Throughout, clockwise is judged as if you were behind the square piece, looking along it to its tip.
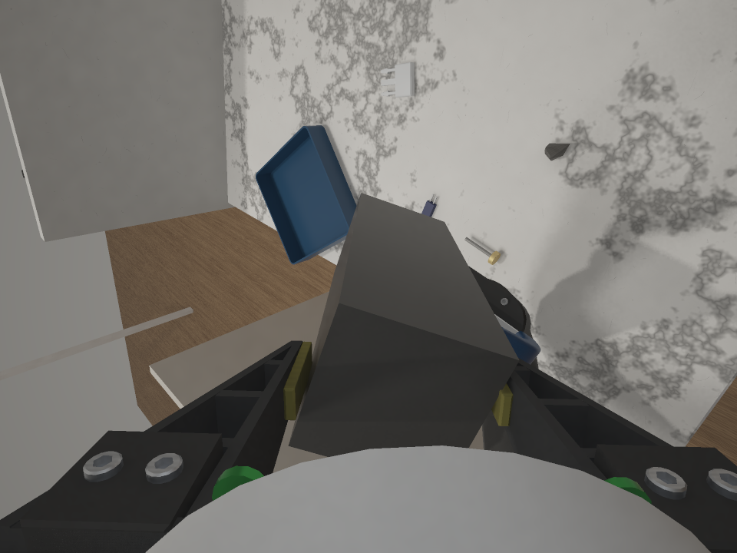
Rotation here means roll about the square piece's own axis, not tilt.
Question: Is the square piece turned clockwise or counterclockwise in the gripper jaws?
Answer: Clockwise
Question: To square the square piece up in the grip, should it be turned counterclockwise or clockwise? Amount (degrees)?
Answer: Counterclockwise, 18.3 degrees
